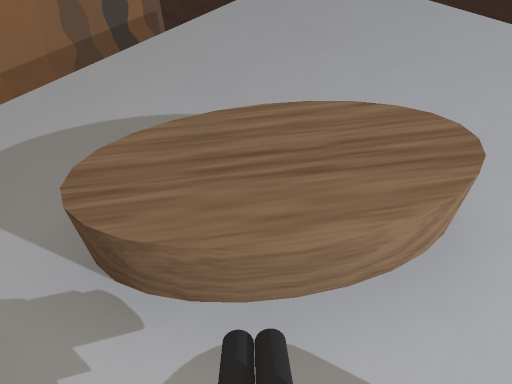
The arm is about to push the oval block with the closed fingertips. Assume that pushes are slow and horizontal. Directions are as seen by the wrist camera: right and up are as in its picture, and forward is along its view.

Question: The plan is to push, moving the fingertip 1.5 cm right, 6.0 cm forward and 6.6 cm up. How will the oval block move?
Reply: It slides along with almost no turn.

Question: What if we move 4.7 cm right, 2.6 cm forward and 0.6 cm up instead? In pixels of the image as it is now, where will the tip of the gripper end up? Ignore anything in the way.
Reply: [382, 302]

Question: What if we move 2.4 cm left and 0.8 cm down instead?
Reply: [173, 372]
